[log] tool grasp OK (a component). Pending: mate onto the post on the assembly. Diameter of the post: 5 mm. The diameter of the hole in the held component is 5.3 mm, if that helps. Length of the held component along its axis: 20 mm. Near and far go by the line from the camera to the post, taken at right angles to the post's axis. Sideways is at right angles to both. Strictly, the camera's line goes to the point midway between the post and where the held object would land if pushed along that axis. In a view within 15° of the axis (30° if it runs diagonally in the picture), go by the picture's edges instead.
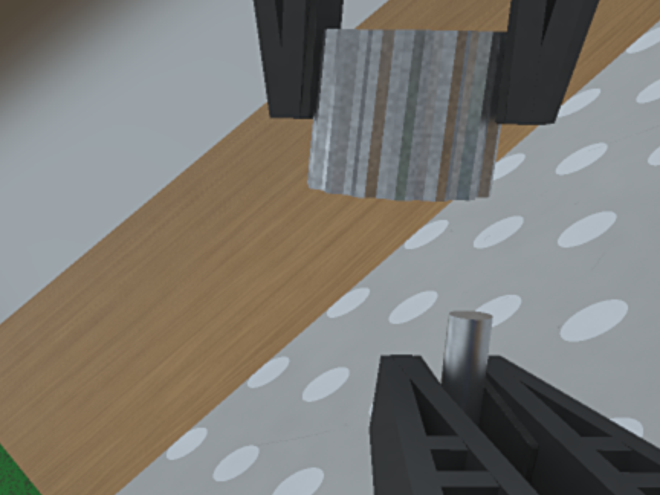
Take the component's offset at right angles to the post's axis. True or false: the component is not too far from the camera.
False
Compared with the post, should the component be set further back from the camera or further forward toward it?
Further forward
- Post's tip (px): (470, 315)
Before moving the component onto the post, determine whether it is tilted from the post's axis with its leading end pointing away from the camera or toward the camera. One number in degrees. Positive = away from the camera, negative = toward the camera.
1
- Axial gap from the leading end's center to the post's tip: 13.2 mm
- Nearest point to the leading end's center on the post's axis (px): (484, 204)
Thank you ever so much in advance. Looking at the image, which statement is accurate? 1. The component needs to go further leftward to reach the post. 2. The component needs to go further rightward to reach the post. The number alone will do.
2
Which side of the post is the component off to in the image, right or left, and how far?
Left, 10.4 mm
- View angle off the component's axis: 83°
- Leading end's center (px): (397, 189)
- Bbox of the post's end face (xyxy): [448, 310, 493, 319]
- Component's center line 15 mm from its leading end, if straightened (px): (409, 69)
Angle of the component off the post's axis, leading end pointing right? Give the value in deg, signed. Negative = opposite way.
-1
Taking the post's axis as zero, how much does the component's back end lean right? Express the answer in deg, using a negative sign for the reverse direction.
1
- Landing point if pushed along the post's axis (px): (387, 288)
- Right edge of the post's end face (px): (493, 316)
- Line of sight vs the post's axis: 78°
